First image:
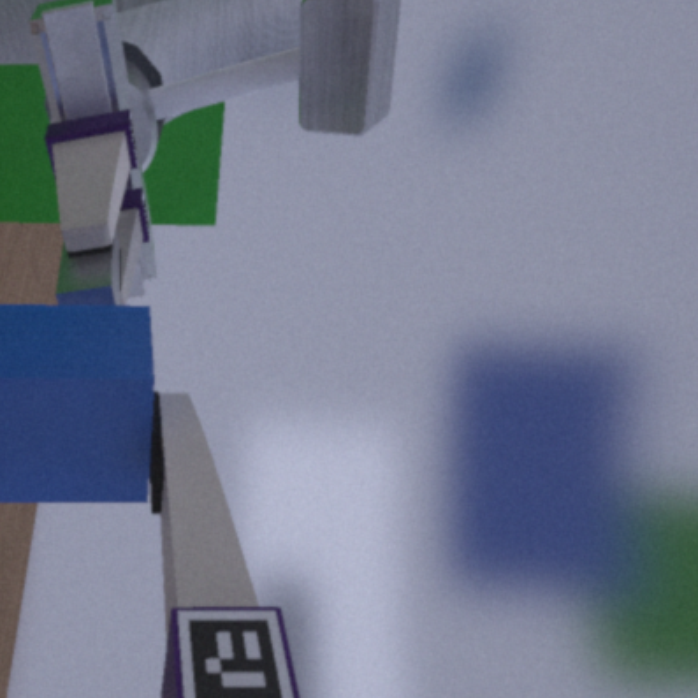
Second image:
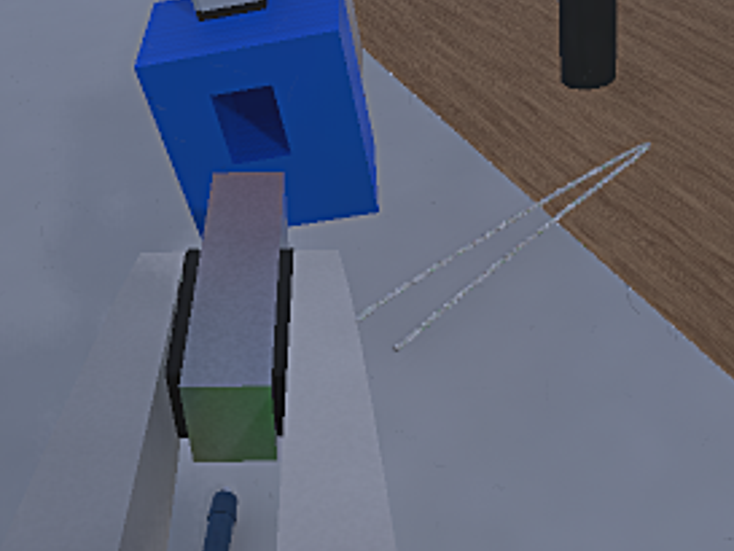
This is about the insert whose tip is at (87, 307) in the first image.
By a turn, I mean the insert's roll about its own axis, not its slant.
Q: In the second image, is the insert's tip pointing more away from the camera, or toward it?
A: Away
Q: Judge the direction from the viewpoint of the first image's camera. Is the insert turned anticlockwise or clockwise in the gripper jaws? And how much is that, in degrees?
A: 0°
